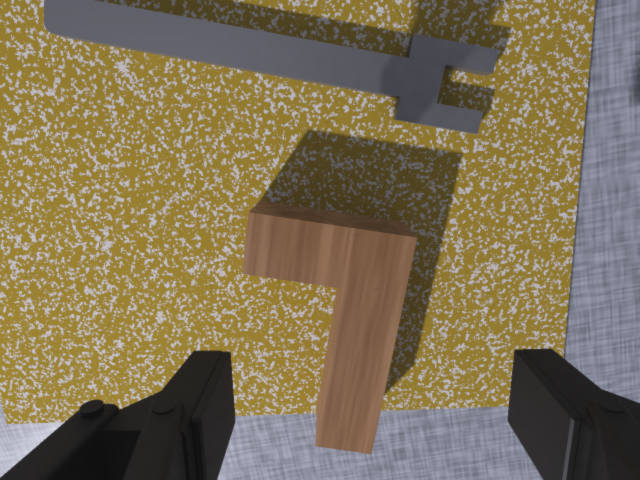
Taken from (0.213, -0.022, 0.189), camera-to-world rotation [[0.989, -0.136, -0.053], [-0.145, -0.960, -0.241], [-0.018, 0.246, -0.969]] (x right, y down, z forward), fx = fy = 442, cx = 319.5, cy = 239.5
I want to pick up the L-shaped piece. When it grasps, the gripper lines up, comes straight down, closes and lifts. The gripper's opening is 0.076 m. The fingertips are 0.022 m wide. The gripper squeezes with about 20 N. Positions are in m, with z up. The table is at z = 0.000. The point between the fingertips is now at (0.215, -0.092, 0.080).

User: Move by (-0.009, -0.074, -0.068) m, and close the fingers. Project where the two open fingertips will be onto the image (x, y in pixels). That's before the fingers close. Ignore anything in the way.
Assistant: (275, 445) and (438, 444)

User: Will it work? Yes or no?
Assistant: No

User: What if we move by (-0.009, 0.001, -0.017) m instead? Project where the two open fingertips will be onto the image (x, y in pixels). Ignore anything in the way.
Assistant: (217, 357) and (460, 356)

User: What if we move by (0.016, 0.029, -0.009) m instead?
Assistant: (274, 268) and (549, 266)

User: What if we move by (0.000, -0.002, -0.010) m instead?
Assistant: (241, 374) and (497, 373)

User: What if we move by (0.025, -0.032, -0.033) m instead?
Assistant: (336, 403) and (547, 402)
